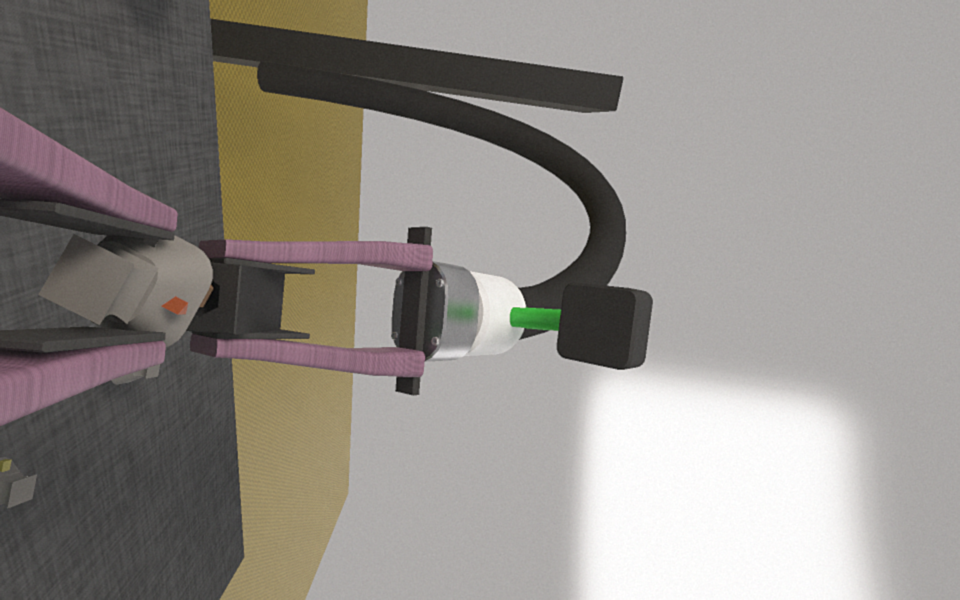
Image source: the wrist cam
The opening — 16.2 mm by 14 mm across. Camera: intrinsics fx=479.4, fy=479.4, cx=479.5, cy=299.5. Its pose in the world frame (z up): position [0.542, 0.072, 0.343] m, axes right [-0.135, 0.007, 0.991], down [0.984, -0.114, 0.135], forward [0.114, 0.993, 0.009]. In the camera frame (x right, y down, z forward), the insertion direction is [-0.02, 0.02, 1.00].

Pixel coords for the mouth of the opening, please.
(199, 295)
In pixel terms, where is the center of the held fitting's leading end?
(192, 289)
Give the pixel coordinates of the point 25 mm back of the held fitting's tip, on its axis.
(152, 285)
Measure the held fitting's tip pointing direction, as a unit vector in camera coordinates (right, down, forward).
[-0.08, 0.03, 1.00]
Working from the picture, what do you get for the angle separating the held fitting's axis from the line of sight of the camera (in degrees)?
26.6°
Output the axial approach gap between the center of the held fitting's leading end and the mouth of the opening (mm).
4.6 mm
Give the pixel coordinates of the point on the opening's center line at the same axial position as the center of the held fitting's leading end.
(192, 295)
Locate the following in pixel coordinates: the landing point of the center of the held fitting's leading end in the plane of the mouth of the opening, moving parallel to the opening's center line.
(199, 289)
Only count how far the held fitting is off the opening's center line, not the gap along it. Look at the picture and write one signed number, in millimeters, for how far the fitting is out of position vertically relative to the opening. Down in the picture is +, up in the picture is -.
-2.1 mm
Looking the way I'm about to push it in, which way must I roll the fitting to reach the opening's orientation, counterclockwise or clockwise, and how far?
Counterclockwise, 23.1°.
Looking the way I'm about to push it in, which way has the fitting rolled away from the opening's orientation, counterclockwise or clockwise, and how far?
Clockwise, 23.1°.
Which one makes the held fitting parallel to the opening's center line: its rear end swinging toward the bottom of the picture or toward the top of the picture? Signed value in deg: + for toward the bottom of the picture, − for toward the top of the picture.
0.7
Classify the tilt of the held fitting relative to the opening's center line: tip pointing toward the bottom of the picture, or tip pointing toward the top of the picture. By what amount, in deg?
Down, 0.7°
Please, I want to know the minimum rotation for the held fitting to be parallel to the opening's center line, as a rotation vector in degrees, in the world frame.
[3, 0, 1]
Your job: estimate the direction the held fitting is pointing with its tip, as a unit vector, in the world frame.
[0.15, 0.99, -0.07]
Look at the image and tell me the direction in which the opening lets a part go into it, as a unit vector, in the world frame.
[0.14, 0.99, 0.00]
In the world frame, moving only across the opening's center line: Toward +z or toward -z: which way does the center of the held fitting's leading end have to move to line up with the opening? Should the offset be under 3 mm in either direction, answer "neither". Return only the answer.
neither
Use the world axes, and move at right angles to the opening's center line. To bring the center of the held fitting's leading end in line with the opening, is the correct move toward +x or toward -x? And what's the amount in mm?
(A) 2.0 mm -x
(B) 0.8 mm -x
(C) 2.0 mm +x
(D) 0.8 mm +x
C
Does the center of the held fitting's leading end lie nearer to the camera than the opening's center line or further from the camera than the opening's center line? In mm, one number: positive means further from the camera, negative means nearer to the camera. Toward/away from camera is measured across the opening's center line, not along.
0.1
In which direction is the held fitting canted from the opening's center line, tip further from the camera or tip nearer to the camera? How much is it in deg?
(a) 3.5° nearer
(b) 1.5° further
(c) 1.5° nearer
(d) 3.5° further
d
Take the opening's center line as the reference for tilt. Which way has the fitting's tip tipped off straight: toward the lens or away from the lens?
Away from the lens, by 3.5°.
